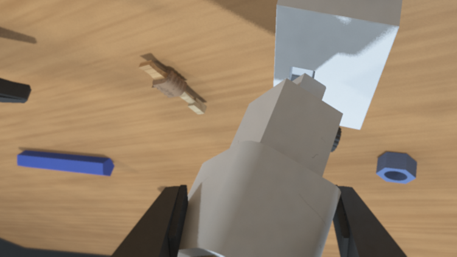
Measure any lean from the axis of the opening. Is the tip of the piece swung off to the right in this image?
Yes.
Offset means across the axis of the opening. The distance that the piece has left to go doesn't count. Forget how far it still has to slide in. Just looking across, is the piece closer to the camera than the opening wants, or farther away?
closer
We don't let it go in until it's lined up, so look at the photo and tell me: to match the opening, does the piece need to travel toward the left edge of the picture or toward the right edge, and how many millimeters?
Toward the left edge, 0.8 mm
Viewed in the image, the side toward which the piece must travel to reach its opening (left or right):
Left
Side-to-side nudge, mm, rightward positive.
-0.8 mm
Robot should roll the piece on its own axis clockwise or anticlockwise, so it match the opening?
anticlockwise
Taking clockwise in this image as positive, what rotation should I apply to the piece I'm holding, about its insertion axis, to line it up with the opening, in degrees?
-28°
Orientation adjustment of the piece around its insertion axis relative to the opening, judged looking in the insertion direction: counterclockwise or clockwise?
counterclockwise
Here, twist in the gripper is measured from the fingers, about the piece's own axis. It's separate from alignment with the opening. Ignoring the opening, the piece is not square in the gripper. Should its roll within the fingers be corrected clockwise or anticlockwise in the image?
Anticlockwise
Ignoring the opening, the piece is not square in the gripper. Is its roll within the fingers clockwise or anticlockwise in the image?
Clockwise
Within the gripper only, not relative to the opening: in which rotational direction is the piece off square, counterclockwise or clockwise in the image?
Clockwise
